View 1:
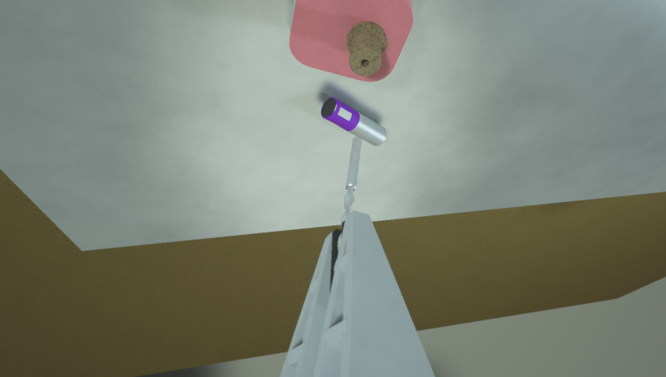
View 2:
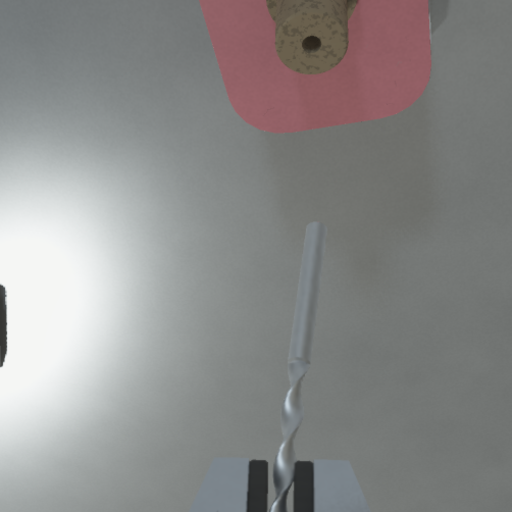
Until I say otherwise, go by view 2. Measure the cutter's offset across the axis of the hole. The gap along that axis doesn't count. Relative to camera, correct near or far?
Near
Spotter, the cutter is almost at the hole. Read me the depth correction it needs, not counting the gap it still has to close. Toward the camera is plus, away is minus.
+0.7 mm
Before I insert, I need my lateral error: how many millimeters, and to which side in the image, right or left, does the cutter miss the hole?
0.7 mm, right
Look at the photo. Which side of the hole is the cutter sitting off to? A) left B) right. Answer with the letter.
B
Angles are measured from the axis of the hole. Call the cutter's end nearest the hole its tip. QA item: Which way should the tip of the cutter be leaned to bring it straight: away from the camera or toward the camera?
The tip should be leaned 5° away from the camera.
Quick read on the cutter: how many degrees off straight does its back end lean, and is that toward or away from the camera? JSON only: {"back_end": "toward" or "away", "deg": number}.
{"back_end": "away", "deg": 5}
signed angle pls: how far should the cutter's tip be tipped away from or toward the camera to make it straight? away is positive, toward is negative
+5°
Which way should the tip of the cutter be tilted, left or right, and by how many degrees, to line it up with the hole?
Left, 6 degrees
